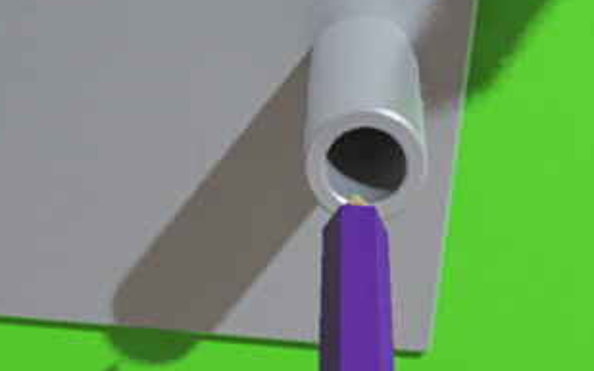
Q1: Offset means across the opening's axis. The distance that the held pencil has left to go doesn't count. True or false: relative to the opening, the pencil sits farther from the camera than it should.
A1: True
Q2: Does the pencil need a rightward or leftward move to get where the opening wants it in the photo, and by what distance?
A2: Rightward, 1.2 mm
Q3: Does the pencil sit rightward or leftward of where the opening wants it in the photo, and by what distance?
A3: Leftward, 1.2 mm
